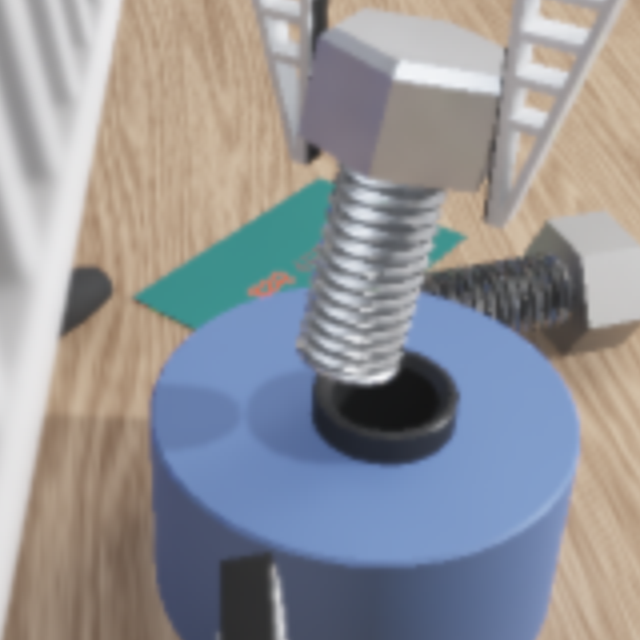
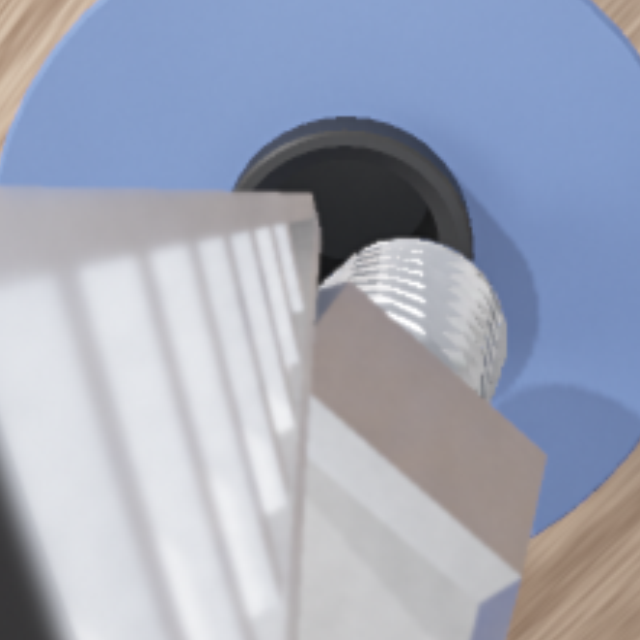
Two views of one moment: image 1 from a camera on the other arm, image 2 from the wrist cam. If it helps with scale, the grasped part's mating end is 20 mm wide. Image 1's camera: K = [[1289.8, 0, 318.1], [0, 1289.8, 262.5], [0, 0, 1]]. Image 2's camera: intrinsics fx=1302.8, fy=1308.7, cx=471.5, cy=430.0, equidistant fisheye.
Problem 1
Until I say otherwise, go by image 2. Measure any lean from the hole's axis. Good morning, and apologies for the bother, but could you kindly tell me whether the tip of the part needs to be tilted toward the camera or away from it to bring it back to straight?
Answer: Toward
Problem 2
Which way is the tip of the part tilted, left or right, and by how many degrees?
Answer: Right, 12 degrees
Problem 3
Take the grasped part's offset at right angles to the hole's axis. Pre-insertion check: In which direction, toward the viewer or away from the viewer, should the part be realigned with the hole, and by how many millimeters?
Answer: Toward the viewer, 4 mm
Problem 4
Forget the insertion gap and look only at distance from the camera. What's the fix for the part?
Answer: Move it toward the camera.
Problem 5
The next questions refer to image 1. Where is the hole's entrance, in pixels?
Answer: [385, 388]
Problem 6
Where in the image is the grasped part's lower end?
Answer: [346, 357]
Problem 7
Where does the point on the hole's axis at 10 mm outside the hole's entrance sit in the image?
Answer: [389, 346]
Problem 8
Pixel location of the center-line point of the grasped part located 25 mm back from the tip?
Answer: [377, 235]
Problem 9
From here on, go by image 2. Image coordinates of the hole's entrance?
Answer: [344, 257]
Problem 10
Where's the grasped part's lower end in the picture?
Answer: [412, 328]
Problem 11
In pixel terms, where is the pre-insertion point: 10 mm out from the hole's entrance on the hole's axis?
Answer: [342, 290]
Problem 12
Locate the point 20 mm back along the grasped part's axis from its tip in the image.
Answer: [371, 401]
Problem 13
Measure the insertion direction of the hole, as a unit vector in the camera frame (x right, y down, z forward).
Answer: [-0.06, -0.44, 0.89]
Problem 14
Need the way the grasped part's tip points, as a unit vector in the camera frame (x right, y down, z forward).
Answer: [0.14, -0.39, 0.91]
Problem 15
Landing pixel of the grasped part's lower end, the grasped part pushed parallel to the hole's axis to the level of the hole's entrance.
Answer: [411, 297]
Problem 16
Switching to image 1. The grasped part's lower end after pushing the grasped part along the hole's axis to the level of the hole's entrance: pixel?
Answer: [343, 395]
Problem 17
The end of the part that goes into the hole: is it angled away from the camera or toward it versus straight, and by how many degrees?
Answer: Toward the camera, 8°
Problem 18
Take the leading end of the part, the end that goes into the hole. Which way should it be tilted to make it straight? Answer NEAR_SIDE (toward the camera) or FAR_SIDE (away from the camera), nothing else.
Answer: FAR_SIDE
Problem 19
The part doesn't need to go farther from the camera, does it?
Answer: Yes, it does.
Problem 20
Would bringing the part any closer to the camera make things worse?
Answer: Yes
